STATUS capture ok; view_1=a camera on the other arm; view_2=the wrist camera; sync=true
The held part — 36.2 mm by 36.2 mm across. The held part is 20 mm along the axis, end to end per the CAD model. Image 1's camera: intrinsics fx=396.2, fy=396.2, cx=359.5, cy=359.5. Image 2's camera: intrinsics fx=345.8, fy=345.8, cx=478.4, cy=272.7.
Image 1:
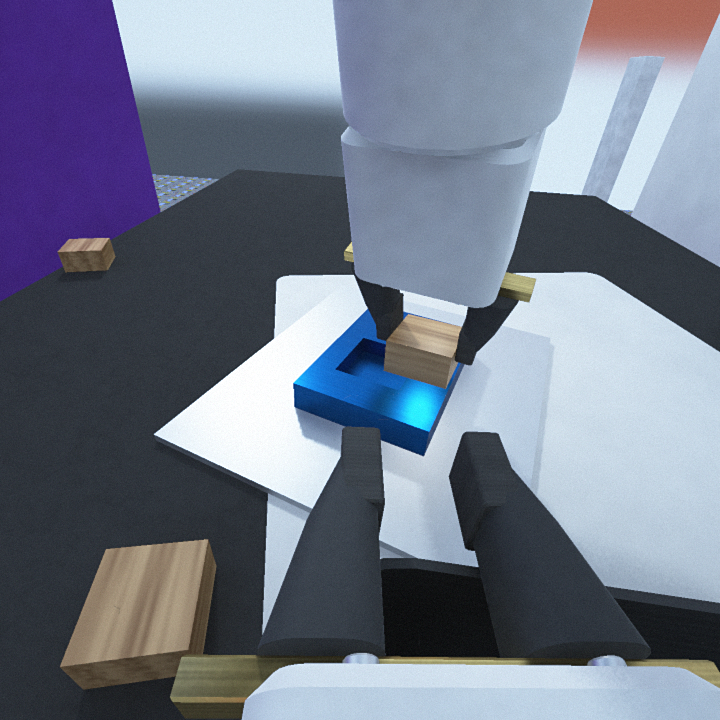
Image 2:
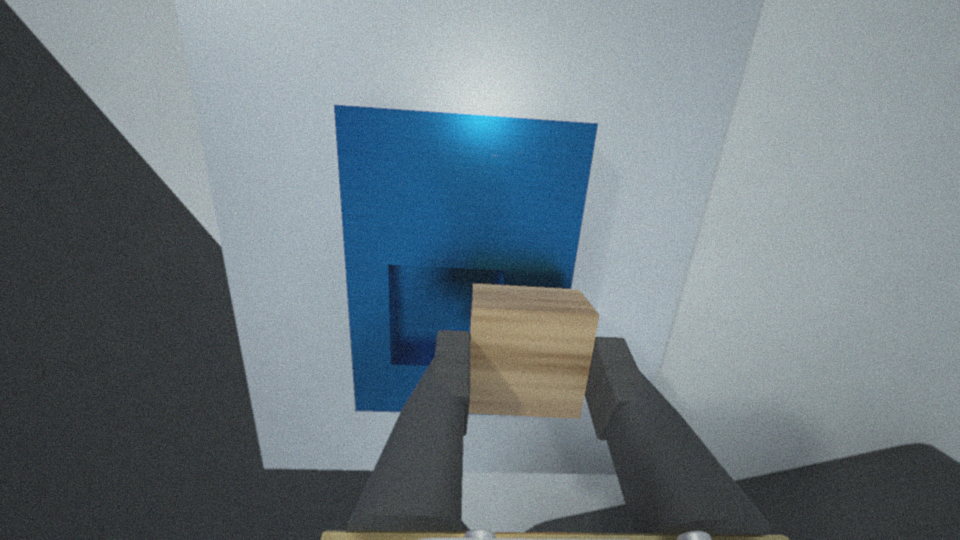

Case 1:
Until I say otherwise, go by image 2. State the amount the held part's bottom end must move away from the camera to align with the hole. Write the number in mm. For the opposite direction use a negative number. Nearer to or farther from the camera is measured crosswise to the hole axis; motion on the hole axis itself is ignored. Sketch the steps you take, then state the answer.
Image 2: leading end at (521, 334), hole at (445, 319)
Image 1: leading end at (423, 363), hole at (379, 361)
Let g be the gap along the axis, d the offset away from image 2's camera, and s the offset to the right in image 2
s ≈ 27.2 mm
In image 2 it looks 2.0 mm out along the axis: 0.46 g + 0.86 d - 0.2 s = 2.0
In image 1 it looks 1.6 mm out along the axis: 0.82 g - 0.57 d - 0.11 s = 1.6
Solving: g = 8.5 mm, d = 4.1 mm
So: -4.1
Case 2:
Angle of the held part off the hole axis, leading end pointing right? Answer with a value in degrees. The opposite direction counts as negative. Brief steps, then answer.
Leading end at (521, 334)
20 mm back along its center line: (529, 366)
If it were straight, that would be at (531, 367)
The difference has a component of 1.7 px left
At about 3.34 px/mm, that's 1.7 / 3.34 = 0.5 mm
Its back end leans asin(0.5 / 20) = 1° that way, so its leading end points right
So: 1
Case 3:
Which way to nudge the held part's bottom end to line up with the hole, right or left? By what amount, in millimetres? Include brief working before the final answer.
Leading end at (521, 334), hole at (445, 319)
Gap along the axis ≈ 8.5 mm
Pushed straight in, it lands at (518, 323)
Its miss has a component of 72.4 px right
Scale that way ≈ 2.66 px/mm
Offset = 72.4 / 2.66 = 27.2 mm
So: 27.2 mm left
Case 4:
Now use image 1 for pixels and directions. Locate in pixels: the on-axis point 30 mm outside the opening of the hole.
(384, 319)
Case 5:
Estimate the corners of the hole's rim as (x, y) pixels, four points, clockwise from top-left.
(363, 337), (421, 354), (398, 390), (335, 369)
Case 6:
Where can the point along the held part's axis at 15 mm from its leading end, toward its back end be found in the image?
(426, 341)
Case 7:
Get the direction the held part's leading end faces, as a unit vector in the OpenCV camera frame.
[-0.04, 0.83, 0.55]
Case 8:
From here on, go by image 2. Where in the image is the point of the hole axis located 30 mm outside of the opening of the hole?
(438, 367)
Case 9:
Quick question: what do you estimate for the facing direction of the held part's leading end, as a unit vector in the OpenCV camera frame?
[0.00, -0.31, 0.95]
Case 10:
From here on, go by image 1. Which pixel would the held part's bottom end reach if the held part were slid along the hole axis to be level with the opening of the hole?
(421, 375)
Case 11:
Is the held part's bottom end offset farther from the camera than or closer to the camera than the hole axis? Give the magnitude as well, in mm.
7.6 mm closer
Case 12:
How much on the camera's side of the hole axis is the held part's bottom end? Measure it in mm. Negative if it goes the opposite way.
7.6
